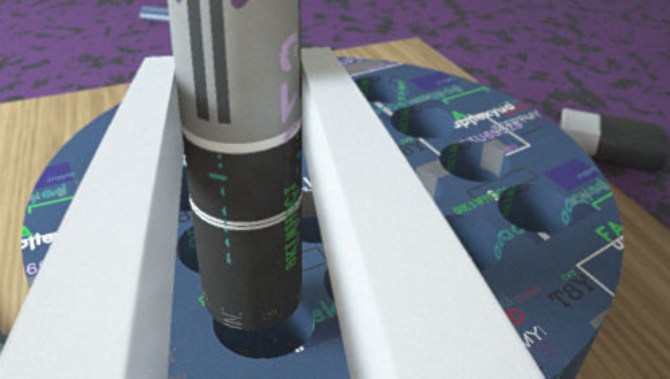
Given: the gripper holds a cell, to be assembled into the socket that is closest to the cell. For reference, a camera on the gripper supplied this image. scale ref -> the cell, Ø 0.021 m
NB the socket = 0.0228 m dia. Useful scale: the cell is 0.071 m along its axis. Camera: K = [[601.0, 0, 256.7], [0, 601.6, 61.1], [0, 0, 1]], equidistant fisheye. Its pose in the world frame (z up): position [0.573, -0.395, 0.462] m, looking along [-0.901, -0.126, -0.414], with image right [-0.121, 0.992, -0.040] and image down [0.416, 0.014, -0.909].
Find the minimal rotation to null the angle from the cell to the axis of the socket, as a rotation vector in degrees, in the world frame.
[0, 0, 0]
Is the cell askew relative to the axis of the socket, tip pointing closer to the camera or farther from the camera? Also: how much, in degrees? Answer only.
0°
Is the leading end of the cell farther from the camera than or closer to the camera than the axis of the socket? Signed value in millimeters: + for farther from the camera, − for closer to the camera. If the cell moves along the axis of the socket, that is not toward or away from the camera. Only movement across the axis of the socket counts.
0
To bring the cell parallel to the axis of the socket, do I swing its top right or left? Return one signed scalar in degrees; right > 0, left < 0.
0
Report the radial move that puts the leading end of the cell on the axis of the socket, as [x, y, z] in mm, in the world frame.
[0.1, 2.2, 0.0]
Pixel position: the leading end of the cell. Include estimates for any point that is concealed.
(252, 294)
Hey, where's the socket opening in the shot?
(263, 319)
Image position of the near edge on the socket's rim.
(266, 359)
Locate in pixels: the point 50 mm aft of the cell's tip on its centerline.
(239, 86)
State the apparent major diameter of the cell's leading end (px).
98 px
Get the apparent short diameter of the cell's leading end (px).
69 px
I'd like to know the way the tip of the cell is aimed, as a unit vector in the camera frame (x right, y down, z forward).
[0.04, 0.91, 0.41]
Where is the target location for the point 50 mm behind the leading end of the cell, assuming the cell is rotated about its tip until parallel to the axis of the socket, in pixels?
(239, 86)
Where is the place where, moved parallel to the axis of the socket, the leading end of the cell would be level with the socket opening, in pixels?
(254, 318)
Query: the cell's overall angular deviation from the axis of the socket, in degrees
0°
